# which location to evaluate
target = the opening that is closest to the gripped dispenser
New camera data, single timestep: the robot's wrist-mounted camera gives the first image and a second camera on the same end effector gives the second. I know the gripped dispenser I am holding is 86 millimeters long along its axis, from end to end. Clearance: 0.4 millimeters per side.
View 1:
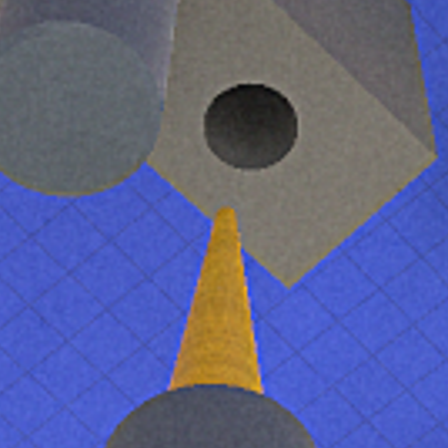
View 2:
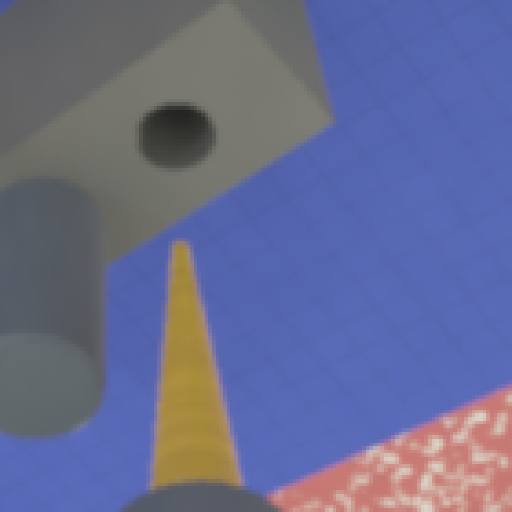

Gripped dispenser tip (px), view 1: (225, 215)
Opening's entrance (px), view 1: (250, 127)
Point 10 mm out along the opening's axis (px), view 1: (249, 162)
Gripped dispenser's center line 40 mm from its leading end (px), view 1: (214, 414)
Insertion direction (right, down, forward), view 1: [-0.06, -0.37, 0.93]
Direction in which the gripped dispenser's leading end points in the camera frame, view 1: [-0.06, -0.37, 0.93]
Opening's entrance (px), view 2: (175, 137)
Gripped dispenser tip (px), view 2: (180, 247)
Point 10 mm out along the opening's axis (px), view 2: (178, 175)
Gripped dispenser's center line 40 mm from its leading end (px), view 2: (195, 471)
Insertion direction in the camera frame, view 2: [0.05, -0.55, 0.84]
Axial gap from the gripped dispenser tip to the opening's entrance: 23.6 mm
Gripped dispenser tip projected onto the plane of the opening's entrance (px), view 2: (174, 150)
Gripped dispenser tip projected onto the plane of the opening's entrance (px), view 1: (230, 127)

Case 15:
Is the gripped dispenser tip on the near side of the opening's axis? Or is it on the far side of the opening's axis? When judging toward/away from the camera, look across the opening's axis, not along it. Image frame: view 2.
Far side
